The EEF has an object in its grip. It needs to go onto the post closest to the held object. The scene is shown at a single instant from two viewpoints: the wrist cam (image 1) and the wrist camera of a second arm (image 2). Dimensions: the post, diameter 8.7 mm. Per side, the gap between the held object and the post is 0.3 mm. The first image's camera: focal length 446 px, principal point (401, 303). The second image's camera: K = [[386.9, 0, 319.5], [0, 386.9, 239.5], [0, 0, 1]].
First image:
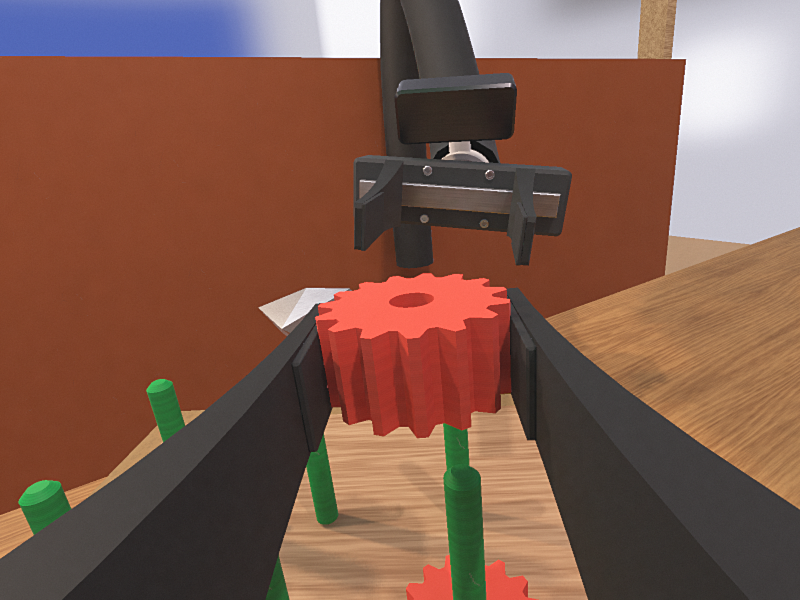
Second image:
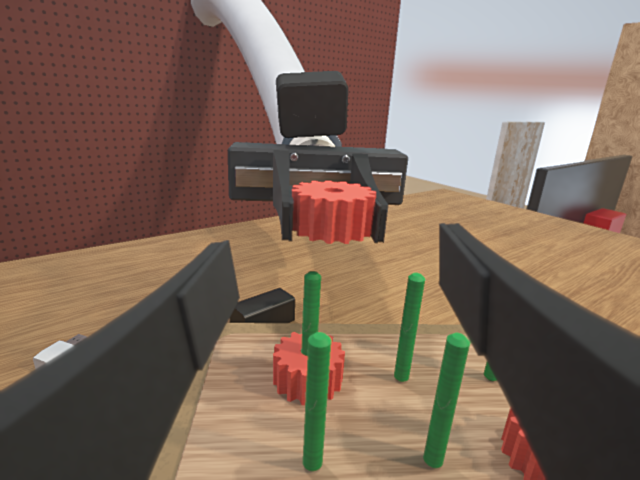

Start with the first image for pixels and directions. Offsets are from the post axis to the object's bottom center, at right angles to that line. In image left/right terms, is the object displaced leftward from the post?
Yes
